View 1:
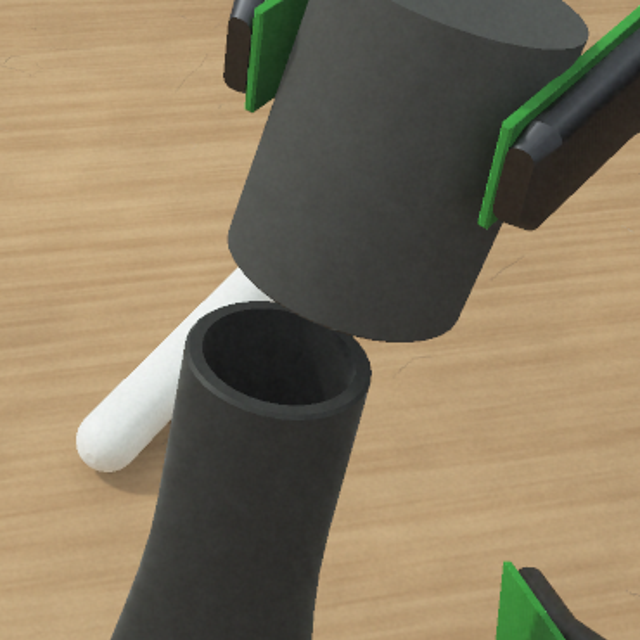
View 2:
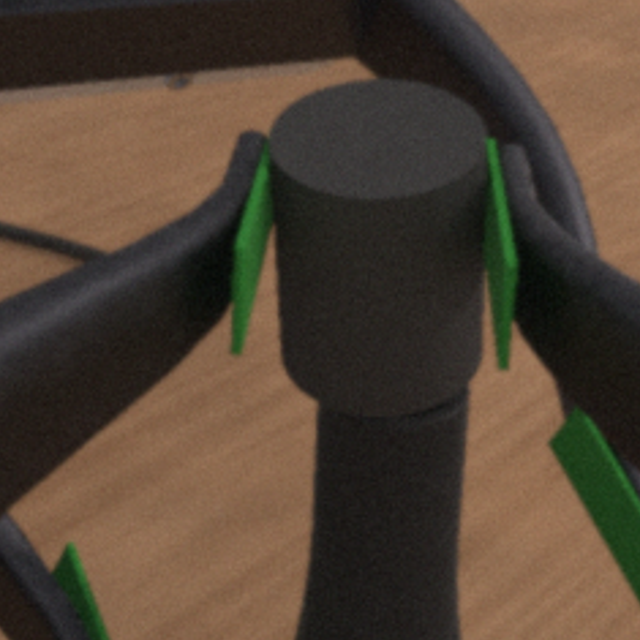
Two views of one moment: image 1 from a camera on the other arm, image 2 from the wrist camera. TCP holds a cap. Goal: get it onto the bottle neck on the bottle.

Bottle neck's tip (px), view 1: x=279, y=355
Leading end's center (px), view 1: x=342, y=273
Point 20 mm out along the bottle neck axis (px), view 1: x=324, y=154
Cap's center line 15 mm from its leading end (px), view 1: x=406, y=116
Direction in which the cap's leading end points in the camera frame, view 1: [-0.28, 0.79, 0.55]
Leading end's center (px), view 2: x=382, y=348
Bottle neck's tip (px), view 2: x=394, y=381
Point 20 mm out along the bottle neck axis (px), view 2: x=404, y=213
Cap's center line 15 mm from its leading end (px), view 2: x=379, y=229
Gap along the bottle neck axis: 7.1 mm
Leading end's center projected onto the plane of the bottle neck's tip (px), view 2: x=378, y=407
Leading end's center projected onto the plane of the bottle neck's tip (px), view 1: x=326, y=339
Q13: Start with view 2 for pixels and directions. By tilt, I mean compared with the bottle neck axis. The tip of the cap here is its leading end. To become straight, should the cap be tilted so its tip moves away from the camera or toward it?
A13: It should be tilted so its tip moves toward the camera.
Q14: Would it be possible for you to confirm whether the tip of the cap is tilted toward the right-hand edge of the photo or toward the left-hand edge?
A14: It is tilted toward the right-hand edge.
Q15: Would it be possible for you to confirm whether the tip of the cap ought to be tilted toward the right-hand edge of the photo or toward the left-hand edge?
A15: It ought to be tilted toward the left-hand edge.
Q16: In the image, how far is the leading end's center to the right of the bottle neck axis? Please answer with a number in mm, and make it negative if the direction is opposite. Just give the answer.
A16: -1.5
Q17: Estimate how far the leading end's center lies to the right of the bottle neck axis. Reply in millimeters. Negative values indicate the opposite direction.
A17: -1.5
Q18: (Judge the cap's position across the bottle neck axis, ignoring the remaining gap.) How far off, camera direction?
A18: 5.2 mm too close to the camera.
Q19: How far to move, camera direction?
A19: 5.2 mm away from the camera.
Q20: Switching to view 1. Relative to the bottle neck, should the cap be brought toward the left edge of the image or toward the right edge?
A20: It should be brought toward the left edge.
